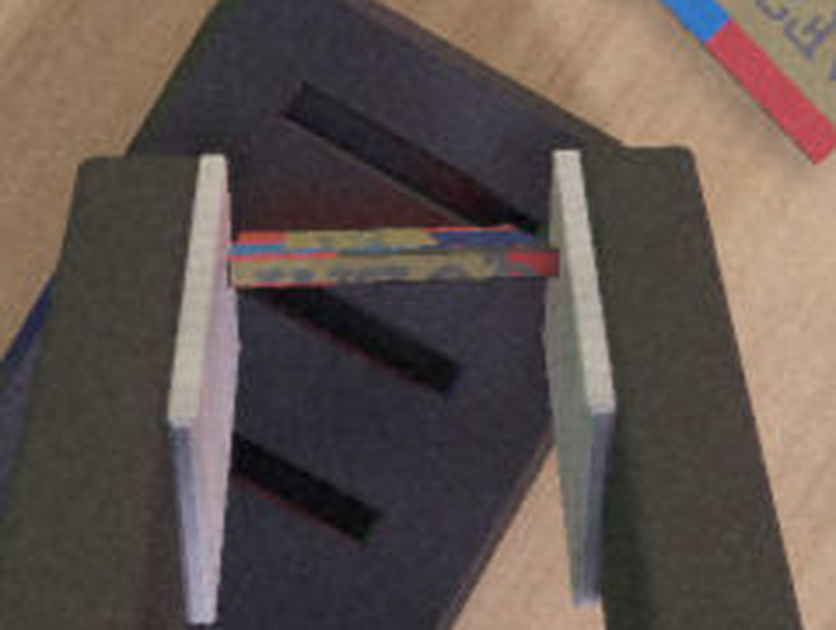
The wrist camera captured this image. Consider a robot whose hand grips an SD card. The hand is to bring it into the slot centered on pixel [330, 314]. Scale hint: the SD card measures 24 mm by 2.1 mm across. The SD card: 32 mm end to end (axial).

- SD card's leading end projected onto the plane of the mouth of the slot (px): (377, 241)
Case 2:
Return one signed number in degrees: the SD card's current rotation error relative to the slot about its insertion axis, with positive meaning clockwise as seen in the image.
-31
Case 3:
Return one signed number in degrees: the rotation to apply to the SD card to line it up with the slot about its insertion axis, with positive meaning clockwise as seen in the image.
31
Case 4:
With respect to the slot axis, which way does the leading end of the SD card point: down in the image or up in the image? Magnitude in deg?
2° down
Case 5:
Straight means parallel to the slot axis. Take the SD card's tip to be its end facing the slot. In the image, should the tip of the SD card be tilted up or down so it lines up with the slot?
up
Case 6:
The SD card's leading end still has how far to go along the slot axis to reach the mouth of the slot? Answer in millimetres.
Unclear from nearly end-on: about 0 to 7 mm. A side view would settle it.
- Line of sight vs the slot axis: 8°
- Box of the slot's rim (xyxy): [198, 230, 461, 398]
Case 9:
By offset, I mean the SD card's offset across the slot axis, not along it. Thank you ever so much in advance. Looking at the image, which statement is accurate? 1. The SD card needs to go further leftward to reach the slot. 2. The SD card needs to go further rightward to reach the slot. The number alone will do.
1
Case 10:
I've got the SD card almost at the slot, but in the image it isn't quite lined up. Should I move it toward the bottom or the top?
bottom
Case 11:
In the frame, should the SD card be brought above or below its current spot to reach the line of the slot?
Below
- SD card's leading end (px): (377, 241)
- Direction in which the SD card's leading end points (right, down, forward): [-0.14, 0.09, 0.99]
